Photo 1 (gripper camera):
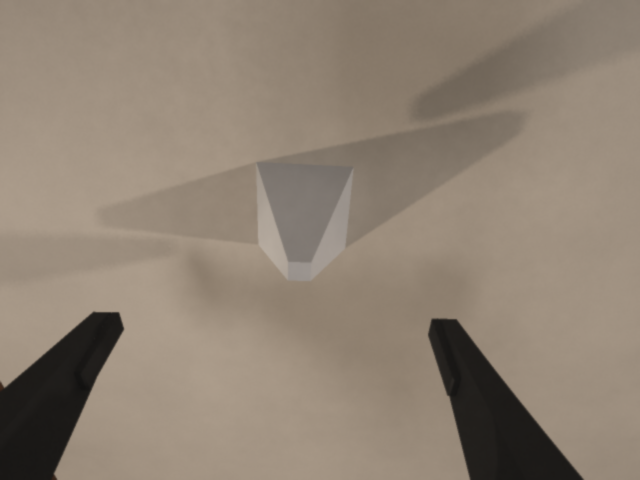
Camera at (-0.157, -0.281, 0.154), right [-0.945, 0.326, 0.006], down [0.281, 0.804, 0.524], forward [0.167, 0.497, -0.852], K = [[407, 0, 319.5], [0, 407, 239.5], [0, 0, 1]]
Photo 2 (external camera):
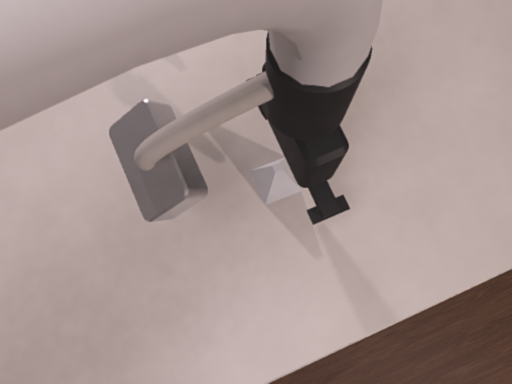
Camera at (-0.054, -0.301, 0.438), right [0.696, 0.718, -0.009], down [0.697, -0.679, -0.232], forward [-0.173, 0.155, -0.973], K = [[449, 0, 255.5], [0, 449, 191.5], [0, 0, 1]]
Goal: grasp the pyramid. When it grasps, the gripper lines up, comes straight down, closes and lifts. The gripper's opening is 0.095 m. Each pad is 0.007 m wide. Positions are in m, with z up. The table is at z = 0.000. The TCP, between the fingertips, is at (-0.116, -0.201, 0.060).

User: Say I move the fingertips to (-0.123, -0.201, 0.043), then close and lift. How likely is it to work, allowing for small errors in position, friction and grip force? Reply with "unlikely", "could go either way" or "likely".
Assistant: could go either way
